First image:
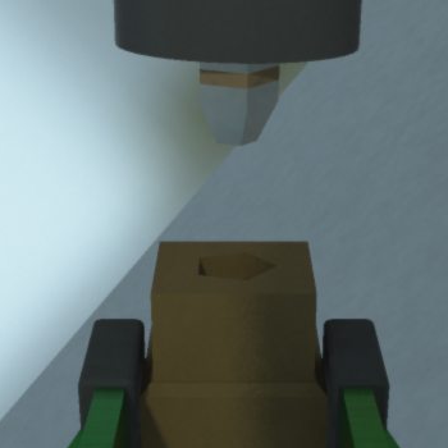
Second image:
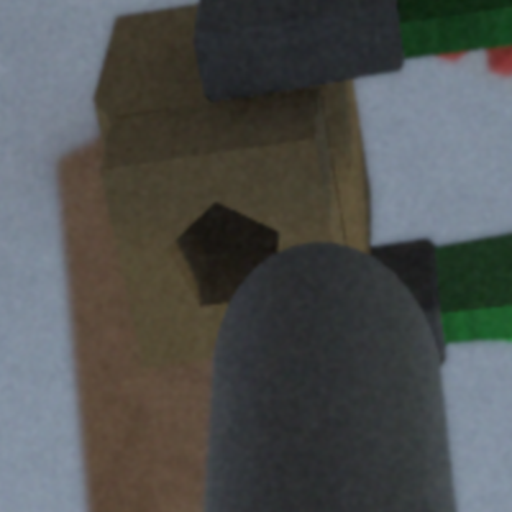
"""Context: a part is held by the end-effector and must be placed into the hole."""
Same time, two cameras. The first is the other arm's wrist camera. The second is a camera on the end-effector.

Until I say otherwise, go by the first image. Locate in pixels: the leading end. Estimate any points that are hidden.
(235, 140)
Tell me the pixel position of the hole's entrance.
(233, 266)
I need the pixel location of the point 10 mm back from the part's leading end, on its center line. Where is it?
(236, 40)
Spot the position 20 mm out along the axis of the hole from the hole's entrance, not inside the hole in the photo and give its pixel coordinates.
(233, 90)
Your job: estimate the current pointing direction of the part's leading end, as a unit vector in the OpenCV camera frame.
[-0.01, 0.88, 0.47]
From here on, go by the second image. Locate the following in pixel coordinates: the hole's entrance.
(226, 257)
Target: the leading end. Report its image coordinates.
(326, 336)
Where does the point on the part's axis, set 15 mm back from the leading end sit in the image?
(329, 431)
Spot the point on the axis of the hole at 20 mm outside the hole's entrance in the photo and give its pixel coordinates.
(211, 373)
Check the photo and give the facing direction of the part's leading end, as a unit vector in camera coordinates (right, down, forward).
[0.01, -0.57, 0.82]
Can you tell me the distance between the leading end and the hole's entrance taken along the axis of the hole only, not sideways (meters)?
0.0168
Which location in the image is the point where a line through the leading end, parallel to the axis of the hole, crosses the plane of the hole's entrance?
(331, 240)
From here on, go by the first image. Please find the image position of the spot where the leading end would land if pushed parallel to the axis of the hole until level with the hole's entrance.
(235, 293)
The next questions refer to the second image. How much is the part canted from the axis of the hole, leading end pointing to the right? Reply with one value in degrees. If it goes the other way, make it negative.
-1.9
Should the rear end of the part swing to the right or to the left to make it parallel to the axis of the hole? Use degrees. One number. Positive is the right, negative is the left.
-1.9
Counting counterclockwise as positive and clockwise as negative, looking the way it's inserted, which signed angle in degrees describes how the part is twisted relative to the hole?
-3.4°
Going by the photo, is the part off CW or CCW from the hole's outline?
It's off 3.4° CW.
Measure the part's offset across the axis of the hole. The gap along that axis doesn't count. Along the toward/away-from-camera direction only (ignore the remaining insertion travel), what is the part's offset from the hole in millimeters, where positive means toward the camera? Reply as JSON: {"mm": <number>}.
{"mm": 2.4}
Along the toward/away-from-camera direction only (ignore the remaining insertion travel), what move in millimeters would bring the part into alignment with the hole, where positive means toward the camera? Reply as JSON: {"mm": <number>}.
{"mm": -2.4}
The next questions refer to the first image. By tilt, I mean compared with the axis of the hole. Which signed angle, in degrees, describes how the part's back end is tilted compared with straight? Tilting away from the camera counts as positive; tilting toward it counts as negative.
-2.1°
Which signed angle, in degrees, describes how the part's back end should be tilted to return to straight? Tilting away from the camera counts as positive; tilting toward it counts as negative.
+2.1°
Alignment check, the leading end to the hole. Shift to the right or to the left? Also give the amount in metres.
0.0002 m left
